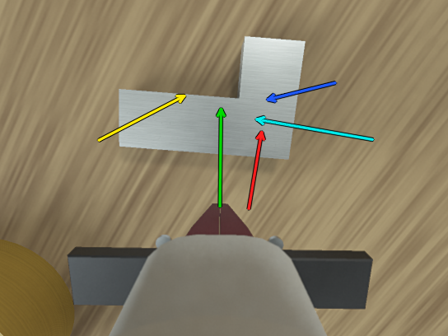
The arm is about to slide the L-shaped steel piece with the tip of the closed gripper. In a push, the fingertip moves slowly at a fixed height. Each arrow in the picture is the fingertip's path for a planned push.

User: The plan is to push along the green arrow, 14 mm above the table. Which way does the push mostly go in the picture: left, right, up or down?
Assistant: up

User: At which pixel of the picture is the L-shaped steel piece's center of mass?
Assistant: (221, 112)

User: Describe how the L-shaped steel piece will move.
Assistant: It slides along with almost no turn.
